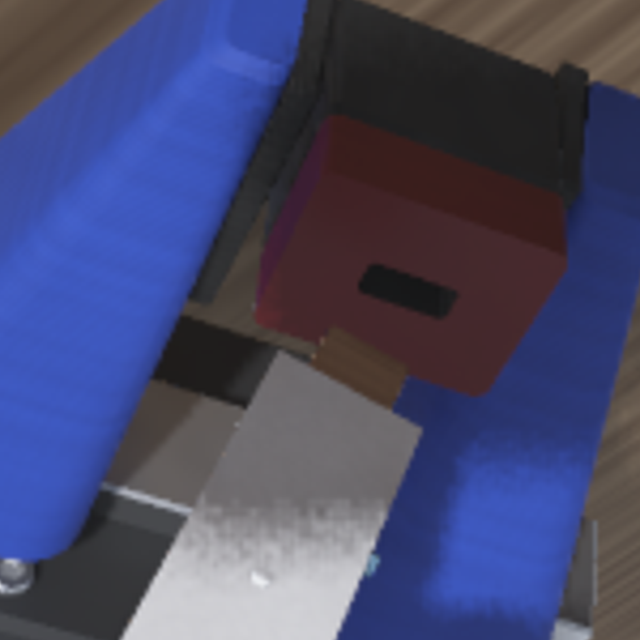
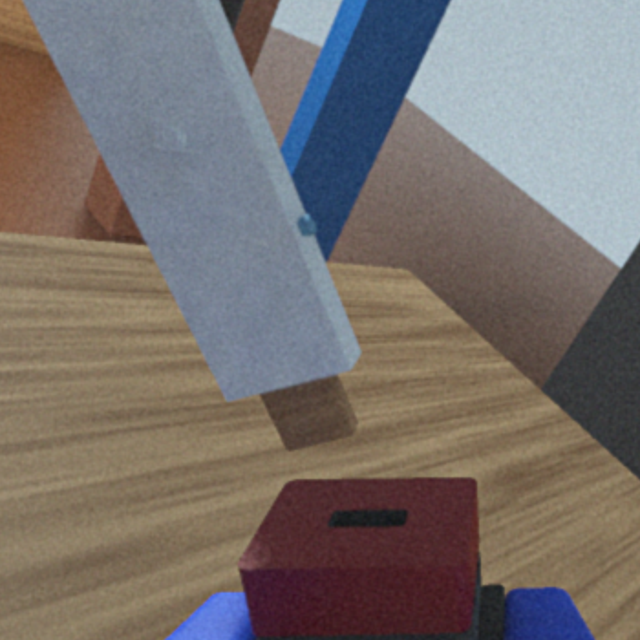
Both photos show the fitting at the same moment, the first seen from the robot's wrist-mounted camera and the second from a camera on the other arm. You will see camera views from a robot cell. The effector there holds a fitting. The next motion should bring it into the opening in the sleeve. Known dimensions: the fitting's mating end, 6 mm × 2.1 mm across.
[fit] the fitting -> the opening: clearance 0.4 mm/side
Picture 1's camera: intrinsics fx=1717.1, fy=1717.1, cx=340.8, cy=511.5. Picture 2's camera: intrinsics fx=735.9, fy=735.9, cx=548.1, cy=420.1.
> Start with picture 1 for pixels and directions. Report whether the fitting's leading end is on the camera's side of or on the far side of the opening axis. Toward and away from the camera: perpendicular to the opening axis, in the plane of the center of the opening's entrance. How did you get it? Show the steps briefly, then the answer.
Picture 1: tip at [365, 355], opening at [407, 291]
Picture 2: tip at [323, 438], opening at [368, 518]
Let g be the gap along the axis, d the offset away from picture 1's camera, and s the offset to the right in picture 1
s ≈ -2.7 mm
In picture 1 it looks 4.3 mm out along the axis: 0.64 g + 0.77 d + 0.01 s = 4.3
In picture 2 it looks 7.2 mm out along the axis: 0.85 g - 0.52 d + 0.06 s = 7.2
Solving: g = 8.0 mm, d = -1.0 mm
Answer: Camera's side
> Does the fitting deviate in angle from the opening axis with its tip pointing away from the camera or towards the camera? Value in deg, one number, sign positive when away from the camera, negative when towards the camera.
4
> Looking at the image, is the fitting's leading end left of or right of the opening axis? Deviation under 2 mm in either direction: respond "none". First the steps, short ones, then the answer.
Tip at [365, 355], opening at [407, 291]
Gap along the axis ≈ 8.0 mm
Pushed straight in, it lands at [369, 279]
Its miss has a component of 39.1 px left
Scale that way ≈ 14.27 px/mm
Offset = 39.1 / 14.27 = 2.7 mm
Answer: Left
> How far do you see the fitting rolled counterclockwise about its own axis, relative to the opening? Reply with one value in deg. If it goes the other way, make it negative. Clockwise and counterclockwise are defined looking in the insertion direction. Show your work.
Across its tip, its midline runs from [325, 333] to [404, 377]
Matched to the opening, that would run from [325, 334] to [405, 377]
So it's rolled about 1° clockwise
Answer: -1
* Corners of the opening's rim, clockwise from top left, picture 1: [370, 260], [461, 292], [443, 321], [354, 290]
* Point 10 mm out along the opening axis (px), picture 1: [405, 388]
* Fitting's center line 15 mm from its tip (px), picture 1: [295, 500]
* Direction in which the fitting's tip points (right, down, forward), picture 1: [0.29, -0.65, 0.70]
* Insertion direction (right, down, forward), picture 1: [0.05, -0.73, 0.68]
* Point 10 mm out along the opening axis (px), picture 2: [355, 415]
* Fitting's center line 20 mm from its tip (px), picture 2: [216, 201]
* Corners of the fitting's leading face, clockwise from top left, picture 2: [294, 440], [360, 424], [354, 435], [286, 452]
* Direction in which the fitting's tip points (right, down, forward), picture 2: [0.26, 0.86, 0.43]
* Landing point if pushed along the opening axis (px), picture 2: [335, 519]
